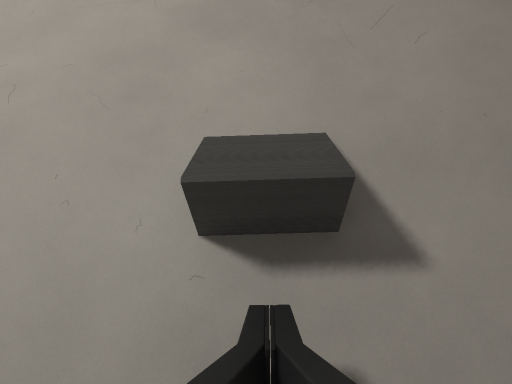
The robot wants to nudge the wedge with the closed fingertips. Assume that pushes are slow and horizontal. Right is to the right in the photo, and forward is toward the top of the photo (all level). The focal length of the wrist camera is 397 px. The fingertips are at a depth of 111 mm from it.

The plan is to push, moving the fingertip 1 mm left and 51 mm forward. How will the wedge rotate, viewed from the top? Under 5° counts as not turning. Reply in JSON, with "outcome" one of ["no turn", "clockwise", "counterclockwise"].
{"outcome": "no turn"}

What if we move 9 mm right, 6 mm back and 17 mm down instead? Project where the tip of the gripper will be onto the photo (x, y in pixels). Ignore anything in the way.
(300, 363)
